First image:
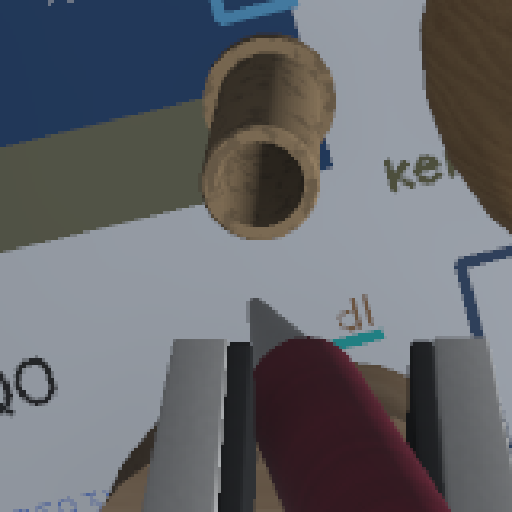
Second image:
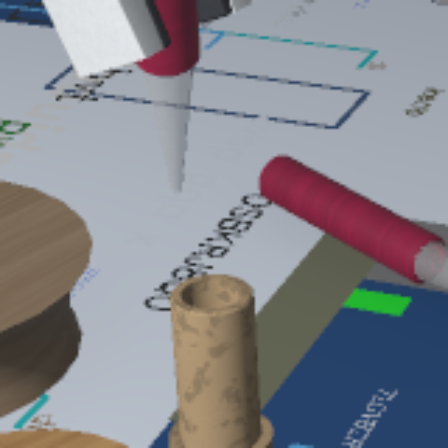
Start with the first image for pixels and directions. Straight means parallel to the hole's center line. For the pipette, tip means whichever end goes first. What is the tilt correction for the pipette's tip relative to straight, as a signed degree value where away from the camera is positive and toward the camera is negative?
-11°
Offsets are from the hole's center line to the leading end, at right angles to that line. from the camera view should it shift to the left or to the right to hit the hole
to the left
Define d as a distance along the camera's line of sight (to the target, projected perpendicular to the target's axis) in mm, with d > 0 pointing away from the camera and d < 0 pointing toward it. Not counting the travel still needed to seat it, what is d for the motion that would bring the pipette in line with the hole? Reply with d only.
-5.8
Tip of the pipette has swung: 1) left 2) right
1
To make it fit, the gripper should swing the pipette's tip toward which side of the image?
Right
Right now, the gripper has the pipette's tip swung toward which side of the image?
Left
